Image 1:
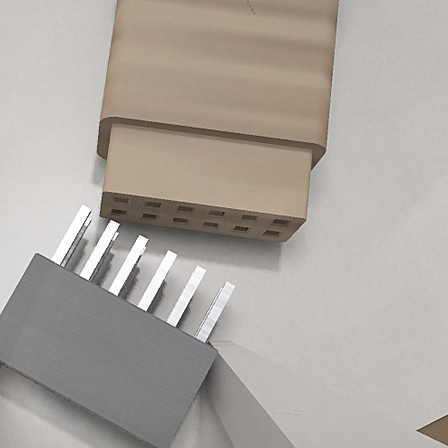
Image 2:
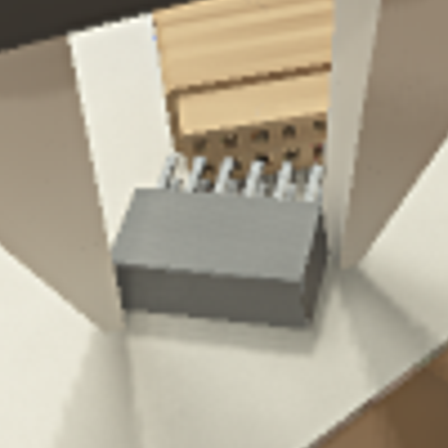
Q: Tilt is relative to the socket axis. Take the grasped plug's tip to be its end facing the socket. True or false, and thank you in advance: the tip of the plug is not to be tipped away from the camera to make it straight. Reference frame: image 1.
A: False
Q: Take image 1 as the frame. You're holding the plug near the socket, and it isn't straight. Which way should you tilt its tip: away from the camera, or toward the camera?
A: away
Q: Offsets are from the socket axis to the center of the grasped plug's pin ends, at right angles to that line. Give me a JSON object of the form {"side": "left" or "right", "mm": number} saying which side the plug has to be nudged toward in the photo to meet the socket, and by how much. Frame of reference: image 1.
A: {"side": "right", "mm": 6.0}
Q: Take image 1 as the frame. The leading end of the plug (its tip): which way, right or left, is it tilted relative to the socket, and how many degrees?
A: Right, 21°
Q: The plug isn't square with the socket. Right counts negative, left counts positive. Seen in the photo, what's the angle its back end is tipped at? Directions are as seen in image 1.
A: 21°
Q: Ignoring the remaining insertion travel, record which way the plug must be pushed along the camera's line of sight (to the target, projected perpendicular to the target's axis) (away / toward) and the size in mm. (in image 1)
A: Away, 0.9 mm
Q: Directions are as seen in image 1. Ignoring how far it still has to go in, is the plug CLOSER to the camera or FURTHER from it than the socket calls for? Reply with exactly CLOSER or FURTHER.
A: CLOSER
